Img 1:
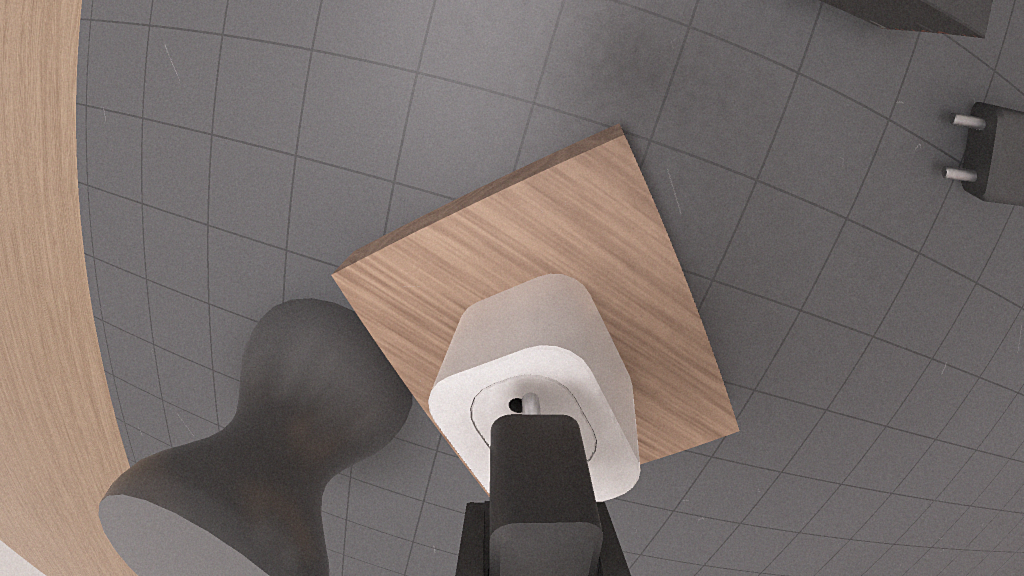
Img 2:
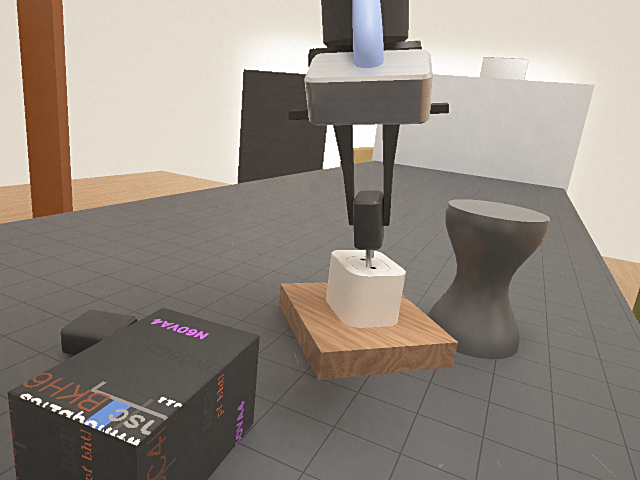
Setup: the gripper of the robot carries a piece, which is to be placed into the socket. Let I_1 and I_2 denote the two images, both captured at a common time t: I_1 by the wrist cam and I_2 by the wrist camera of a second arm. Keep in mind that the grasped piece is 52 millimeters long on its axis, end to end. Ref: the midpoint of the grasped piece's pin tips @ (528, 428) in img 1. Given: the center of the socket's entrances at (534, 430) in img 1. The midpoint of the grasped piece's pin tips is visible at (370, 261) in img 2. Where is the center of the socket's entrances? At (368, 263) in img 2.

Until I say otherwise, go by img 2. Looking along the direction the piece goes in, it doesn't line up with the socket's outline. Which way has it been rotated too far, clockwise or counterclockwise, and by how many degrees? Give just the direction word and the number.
clockwise 29

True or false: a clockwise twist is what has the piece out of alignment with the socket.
True
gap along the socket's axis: 3 mm

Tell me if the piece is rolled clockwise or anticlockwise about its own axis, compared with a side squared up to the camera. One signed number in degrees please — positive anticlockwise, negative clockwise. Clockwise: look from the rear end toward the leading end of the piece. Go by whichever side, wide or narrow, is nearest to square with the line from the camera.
-6
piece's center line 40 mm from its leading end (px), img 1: (538, 543)

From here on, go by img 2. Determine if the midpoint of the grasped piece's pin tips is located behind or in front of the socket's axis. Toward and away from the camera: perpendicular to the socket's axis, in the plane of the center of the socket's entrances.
in front

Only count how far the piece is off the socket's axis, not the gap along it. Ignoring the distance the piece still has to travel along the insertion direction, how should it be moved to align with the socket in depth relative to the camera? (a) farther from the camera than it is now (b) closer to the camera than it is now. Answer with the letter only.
a
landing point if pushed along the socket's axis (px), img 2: (369, 265)
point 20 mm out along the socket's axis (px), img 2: (371, 238)
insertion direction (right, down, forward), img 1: [0.12, -0.45, 0.89]

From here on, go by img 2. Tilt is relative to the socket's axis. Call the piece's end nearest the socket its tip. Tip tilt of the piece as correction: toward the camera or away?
As correction, the tip should be tilted 5° toward the camera.
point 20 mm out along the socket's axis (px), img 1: (526, 485)

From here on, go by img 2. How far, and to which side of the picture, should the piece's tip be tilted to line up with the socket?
9° to the left

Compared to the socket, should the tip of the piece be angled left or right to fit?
Left.
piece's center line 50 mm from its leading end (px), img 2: (368, 197)
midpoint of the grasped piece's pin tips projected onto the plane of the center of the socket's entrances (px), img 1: (529, 422)
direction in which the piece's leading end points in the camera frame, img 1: [-0.03, -0.37, 0.93]

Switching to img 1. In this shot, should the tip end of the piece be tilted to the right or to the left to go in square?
It should be tilted to the right.

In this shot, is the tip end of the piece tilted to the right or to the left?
It's tilted to the left.
